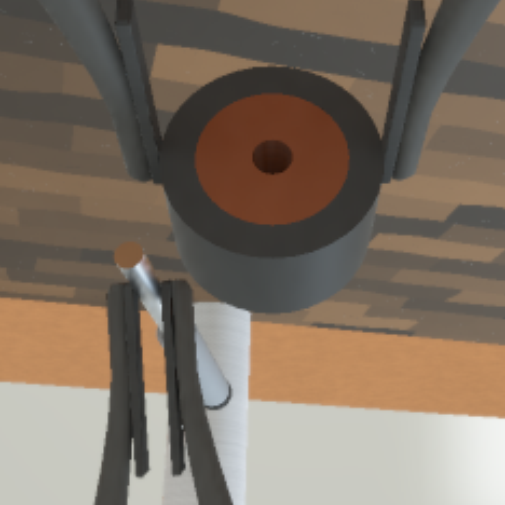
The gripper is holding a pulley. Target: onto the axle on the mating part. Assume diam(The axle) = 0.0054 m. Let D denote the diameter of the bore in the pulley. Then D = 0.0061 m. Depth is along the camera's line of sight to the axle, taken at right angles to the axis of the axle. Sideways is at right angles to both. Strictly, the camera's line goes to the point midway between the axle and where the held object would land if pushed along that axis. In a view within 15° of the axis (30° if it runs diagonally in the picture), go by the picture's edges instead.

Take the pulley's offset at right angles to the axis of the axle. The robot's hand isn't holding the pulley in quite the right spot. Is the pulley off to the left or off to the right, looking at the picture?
It's off to the right.
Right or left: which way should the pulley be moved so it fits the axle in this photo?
left
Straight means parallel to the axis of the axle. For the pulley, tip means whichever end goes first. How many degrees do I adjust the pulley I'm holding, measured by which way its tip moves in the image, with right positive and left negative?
6°
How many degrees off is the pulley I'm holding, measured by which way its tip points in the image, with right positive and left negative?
-6°
